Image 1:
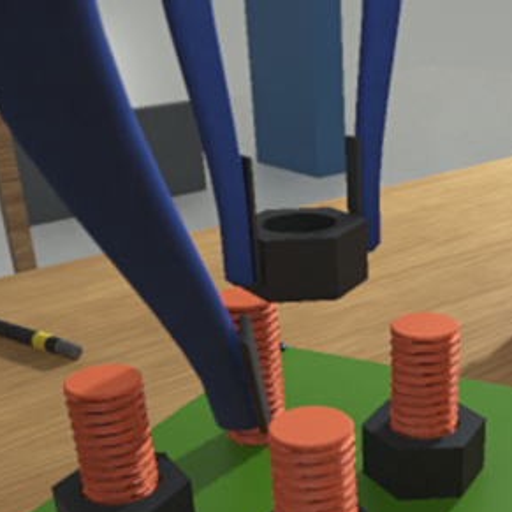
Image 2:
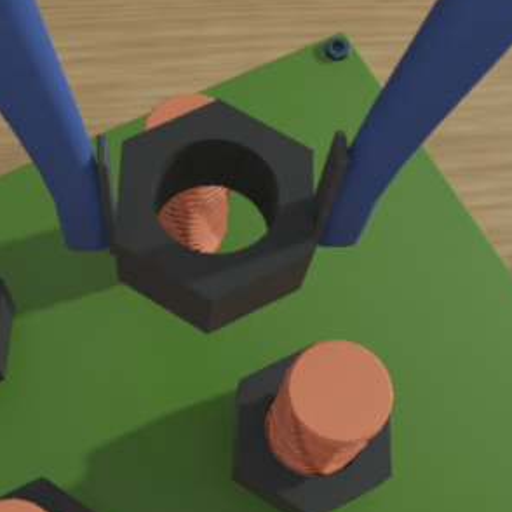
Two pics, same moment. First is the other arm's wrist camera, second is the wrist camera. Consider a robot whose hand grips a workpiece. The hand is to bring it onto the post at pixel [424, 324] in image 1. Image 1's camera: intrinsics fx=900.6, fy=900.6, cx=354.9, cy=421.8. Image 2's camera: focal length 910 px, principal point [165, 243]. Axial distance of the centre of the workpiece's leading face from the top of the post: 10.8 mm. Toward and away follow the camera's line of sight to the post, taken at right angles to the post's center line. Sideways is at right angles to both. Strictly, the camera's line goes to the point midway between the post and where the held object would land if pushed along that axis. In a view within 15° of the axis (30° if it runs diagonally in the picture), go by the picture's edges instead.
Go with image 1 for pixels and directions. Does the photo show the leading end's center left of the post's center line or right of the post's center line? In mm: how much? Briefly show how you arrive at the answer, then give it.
Leading end at [302, 282], post at [424, 324]
Gap along the axis ≈ 10.8 mm
Pushed straight on, it lands at [304, 319]
Its miss has a component of 119.7 px left
Scale that way ≈ 3.55 px/mm
Offset = 119.7 / 3.55 = 33.7 mm
=> 33.7 mm left
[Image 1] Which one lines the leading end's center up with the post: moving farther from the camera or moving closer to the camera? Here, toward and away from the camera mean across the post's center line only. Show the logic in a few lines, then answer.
Image 1: leading end at [302, 282], post at [424, 324]
Image 2: leading end at [210, 237], post at [339, 390]
Let g be the gap along the axis, d the offset away from image 1's camera, and s the offset to the right in image 1
s ≈ -33.7 mm
In image 1 it looks 11.5 mm out along the axis: 0.93 g + 0.37 d + 0.03 s = 11.5
In image 2 it looks 9.1 mm out along the axis: 0.31 g + 0.95 d + 0.01 s = 9.1
Solving: g = 10.9 mm, d = 6.4 mm
=> closer
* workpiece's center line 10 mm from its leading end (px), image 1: [300, 248]
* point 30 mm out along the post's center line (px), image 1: [425, 217]
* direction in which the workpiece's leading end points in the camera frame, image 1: [0.03, 0.89, 0.46]
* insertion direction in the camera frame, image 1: [0.03, 0.88, 0.47]
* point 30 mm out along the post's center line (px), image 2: [374, 339]
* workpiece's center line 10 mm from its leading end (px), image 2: [213, 213]
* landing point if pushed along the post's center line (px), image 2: [207, 260]
